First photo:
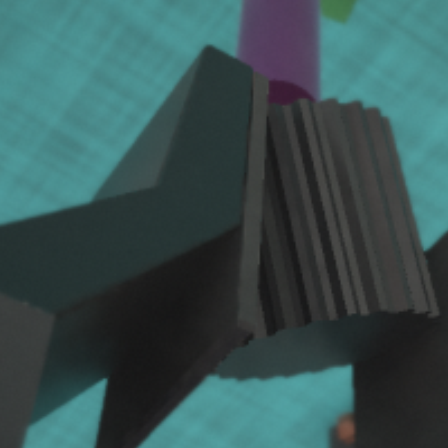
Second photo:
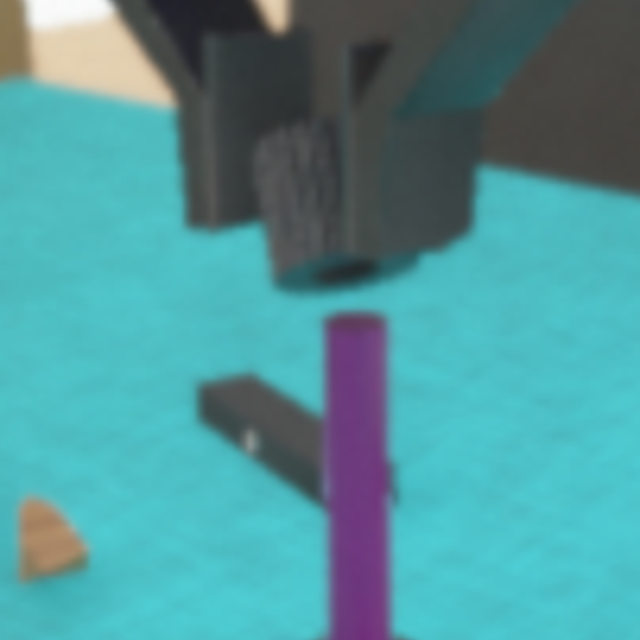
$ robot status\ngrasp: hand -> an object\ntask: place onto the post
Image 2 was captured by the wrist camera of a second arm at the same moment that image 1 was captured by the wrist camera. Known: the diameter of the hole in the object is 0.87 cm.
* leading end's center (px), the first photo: [282, 150]
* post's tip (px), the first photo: [274, 121]
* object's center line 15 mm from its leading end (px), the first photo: [320, 324]
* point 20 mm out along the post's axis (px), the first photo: [266, 268]
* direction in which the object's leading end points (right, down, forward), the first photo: [-0.21, -0.91, 0.36]
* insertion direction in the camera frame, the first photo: [0.00, -0.58, 0.81]
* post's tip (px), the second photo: [355, 320]
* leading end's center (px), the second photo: [346, 272]
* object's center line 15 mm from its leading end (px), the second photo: [327, 157]
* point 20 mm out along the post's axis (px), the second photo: [353, 162]
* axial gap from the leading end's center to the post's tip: 6.6 mm
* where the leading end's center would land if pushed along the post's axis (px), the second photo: [347, 324]
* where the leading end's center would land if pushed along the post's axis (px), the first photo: [283, 107]
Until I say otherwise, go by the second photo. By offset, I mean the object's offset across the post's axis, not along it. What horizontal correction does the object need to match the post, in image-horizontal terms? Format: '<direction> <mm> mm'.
right 1.0 mm
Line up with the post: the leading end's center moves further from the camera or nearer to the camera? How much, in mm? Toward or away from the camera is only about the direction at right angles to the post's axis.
further, 1.3 mm
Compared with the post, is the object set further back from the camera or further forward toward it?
Further forward
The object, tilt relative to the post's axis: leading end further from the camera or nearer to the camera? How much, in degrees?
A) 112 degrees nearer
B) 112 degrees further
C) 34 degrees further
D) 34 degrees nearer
D
